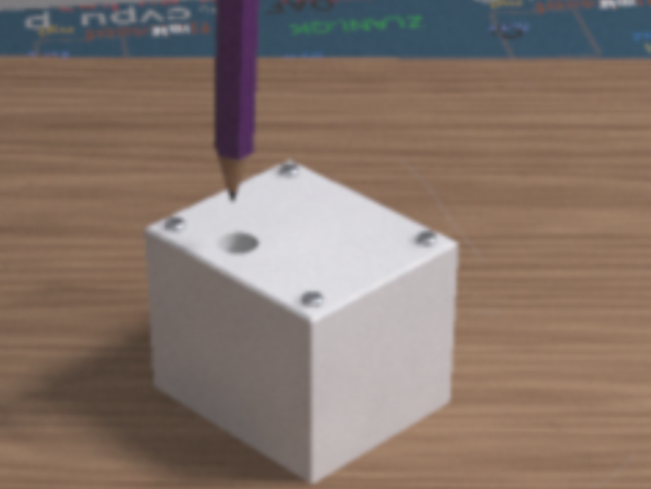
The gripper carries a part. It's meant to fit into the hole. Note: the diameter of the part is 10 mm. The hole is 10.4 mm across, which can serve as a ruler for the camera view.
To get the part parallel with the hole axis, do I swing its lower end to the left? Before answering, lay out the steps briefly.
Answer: Lower end at [232, 201]
50 mm back along its center line: [237, 11]
If it were straight, that would be at [226, 4]
The difference has a component of 10.4 px to the right
At about 4.47 px/mm, that's 10.4 / 4.47 = 2.3 mm
Its back end leans asin(2.3 / 50) = 3° that way, so its lower end points to the left
So: No
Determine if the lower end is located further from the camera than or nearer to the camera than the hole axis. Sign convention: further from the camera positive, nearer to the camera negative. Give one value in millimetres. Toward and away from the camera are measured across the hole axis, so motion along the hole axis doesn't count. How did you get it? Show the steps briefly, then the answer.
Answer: Lower end at [232, 201], hole at [238, 243]
Gap along the axis ≈ 12.5 mm
Pushed straight in, it lands at [233, 246]
Its miss has a component of 3.0 px nearer to the camera
Scale that way ≈ 2.1 px/mm
Offset = 3.0 / 2.1 = 1.4 mm
So: -1.4
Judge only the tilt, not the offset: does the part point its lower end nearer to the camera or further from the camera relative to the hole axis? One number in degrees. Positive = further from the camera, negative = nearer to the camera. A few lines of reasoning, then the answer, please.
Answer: Lower end at [232, 201]
50 mm back along its center line: [237, 11]
If it were straight, that would be at [226, 4]
The difference has a component of 7.1 px nearer to the camera
At about 1.88 px/mm, that's 7.1 / 1.88 = 3.8 mm
Its back end leans asin(3.8 / 50) = 4° that way, so its lower end points further from the camera
So: 4
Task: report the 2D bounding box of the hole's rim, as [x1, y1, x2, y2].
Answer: [216, 232, 259, 254]
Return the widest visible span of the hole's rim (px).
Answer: 42
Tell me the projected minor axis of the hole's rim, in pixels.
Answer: 22
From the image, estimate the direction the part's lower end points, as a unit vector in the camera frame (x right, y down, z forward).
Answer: [-0.05, 0.72, 0.69]
